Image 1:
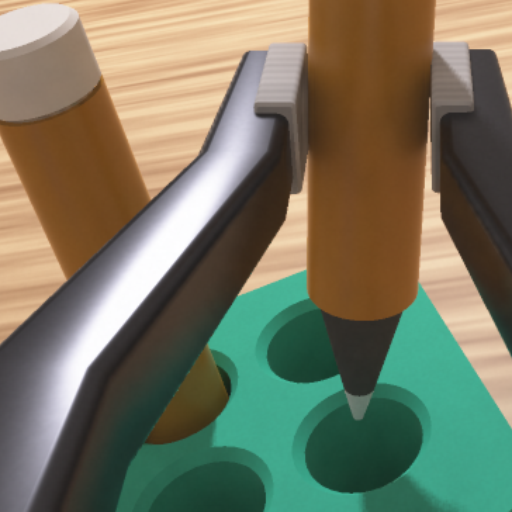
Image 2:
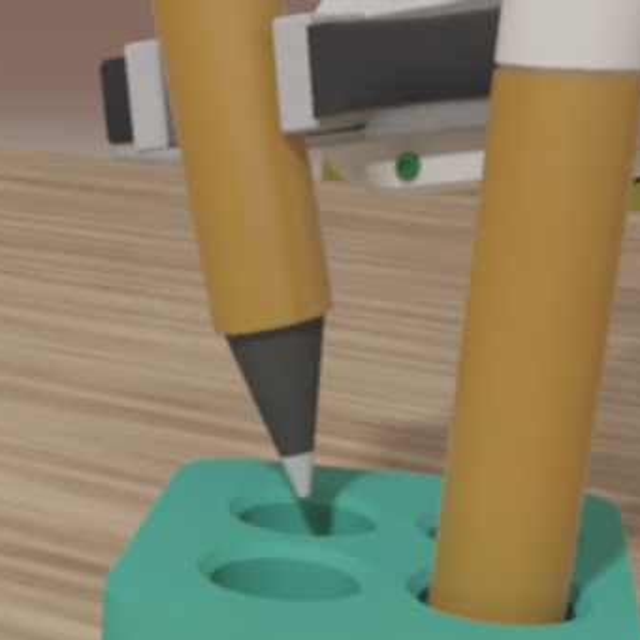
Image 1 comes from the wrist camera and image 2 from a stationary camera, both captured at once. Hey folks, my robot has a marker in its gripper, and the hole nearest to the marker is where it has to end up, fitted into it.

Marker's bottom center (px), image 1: (358, 416)
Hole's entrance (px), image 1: (361, 436)
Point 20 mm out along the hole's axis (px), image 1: (334, 350)
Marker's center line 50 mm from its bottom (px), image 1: (366, 160)
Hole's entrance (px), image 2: (307, 511)
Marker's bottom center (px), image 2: (304, 495)
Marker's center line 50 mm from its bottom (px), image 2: (245, 158)
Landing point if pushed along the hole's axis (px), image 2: (302, 513)
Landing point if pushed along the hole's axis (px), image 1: (361, 428)
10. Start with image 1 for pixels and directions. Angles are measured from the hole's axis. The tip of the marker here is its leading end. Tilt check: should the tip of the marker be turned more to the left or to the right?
right
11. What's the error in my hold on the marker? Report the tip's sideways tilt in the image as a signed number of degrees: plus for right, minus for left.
-15°
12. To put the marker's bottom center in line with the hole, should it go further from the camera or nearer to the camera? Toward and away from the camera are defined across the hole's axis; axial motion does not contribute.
Nearer
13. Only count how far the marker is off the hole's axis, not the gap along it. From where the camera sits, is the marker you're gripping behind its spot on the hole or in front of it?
Behind
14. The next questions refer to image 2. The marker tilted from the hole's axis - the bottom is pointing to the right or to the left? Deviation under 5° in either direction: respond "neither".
Right
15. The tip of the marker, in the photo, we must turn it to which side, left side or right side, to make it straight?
left
